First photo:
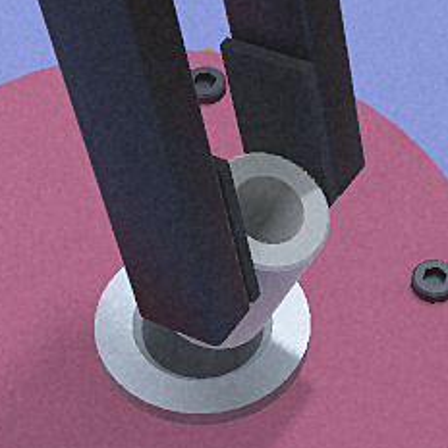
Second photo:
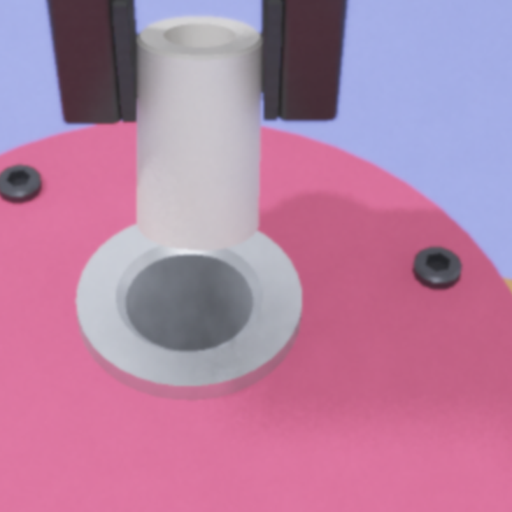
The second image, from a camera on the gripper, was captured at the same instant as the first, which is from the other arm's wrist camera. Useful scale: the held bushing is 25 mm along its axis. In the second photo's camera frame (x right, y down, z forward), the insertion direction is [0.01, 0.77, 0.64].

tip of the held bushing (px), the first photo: [213, 293]
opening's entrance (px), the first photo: [202, 322]
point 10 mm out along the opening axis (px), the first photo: [199, 278]
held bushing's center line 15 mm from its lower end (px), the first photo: [245, 245]
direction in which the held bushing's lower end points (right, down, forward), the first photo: [-0.29, 0.36, 0.89]
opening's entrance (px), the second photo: [189, 294]
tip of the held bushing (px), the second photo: [197, 222]
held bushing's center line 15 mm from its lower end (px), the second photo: [198, 112]
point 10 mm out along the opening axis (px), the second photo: [188, 241]
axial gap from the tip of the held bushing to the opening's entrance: 10.2 mm
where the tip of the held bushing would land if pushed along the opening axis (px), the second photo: [198, 277]
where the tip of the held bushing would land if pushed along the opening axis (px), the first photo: [216, 338]

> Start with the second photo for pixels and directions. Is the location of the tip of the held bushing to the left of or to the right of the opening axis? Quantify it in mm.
1.2 mm right

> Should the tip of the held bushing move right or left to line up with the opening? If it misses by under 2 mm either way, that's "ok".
ok

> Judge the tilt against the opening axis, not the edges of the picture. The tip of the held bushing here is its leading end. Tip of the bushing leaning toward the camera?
Yes

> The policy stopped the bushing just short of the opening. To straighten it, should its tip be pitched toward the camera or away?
Its tip should be pitched away from the camera.

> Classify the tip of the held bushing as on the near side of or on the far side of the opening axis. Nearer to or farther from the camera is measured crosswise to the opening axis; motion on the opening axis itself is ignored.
far side

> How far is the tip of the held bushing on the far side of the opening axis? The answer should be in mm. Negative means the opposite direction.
+3.0

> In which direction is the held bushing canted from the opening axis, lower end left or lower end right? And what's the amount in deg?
1° left

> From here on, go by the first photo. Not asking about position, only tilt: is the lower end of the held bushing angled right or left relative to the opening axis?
left

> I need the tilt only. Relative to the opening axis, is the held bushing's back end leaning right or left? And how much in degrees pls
16° right

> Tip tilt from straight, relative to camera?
13° away from the camera.

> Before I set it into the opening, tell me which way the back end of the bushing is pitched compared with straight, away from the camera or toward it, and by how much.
Toward the camera by 13°

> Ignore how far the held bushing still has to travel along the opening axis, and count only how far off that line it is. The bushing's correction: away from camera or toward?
Away from the camera.
